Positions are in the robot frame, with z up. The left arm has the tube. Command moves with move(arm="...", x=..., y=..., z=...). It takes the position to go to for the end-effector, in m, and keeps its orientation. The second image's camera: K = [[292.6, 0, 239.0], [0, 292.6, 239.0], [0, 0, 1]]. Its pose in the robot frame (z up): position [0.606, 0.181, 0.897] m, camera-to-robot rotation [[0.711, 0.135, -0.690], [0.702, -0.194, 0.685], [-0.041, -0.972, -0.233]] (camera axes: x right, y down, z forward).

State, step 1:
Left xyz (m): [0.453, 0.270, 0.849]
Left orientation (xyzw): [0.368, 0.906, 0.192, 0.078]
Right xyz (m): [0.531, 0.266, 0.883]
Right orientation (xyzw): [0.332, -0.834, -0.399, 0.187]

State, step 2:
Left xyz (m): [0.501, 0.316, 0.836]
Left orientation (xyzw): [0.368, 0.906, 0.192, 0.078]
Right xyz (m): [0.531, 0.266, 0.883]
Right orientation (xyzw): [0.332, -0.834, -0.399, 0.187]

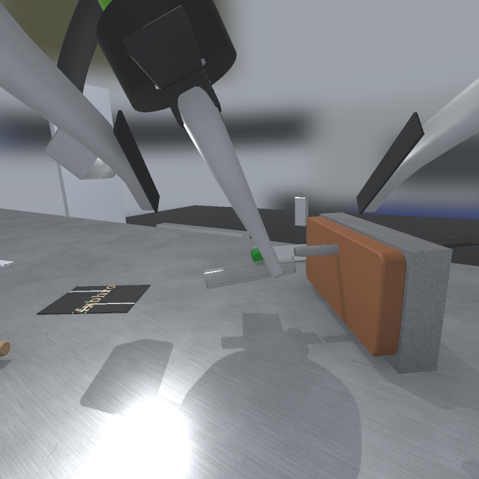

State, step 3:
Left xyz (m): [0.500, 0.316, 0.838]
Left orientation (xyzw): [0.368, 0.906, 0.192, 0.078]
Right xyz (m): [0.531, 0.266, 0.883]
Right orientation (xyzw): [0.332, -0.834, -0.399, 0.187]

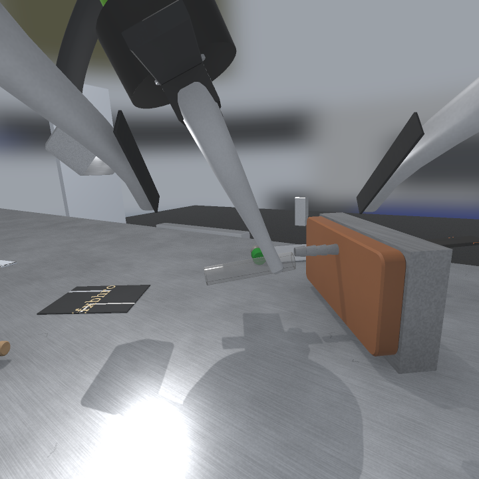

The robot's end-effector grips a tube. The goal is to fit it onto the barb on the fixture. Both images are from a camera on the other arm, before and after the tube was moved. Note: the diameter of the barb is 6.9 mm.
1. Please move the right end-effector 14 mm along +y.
move(arm="right", x=0.531, y=0.280, z=0.883)
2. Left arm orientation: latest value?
[0.368, 0.906, 0.192, 0.078]
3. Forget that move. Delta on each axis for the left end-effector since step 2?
[-0.001, 0.000, 0.002]
